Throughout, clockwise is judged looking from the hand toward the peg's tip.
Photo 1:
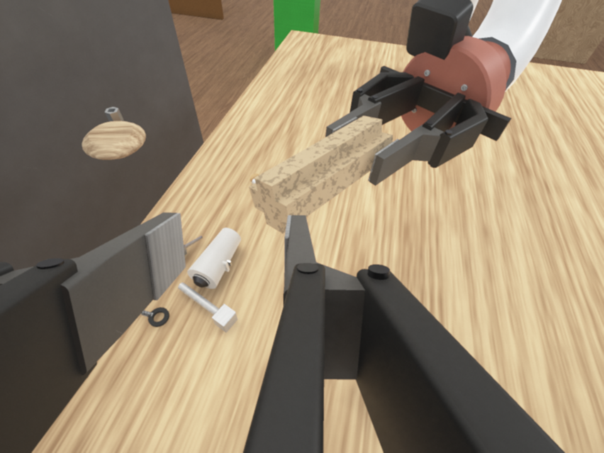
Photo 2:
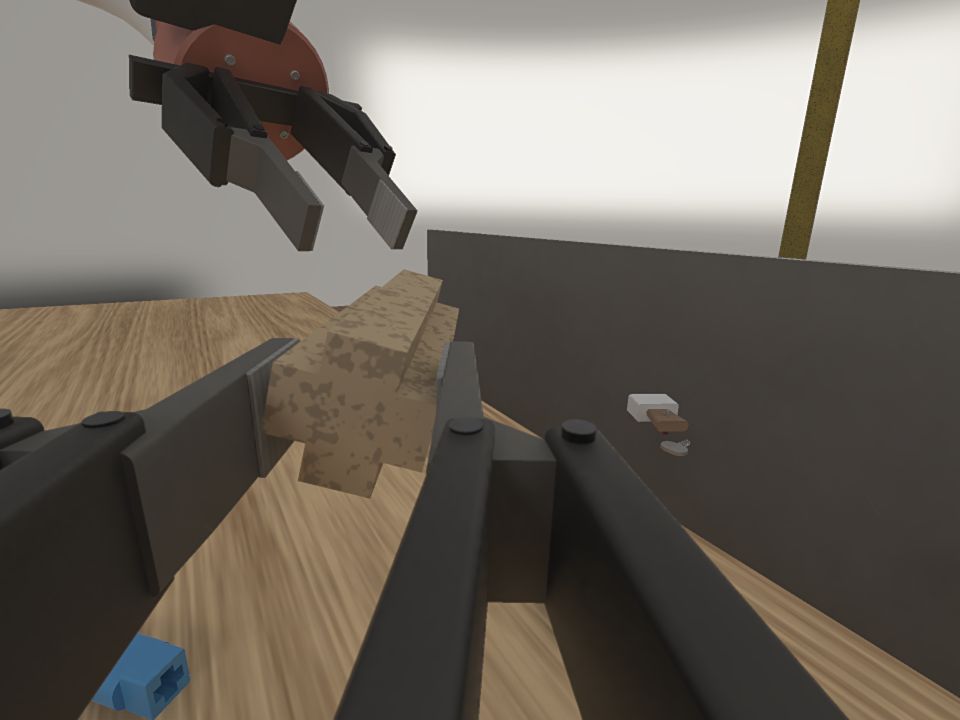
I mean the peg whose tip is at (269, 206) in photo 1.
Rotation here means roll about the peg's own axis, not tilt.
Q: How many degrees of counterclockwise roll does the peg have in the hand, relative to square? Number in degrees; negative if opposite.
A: -14.7
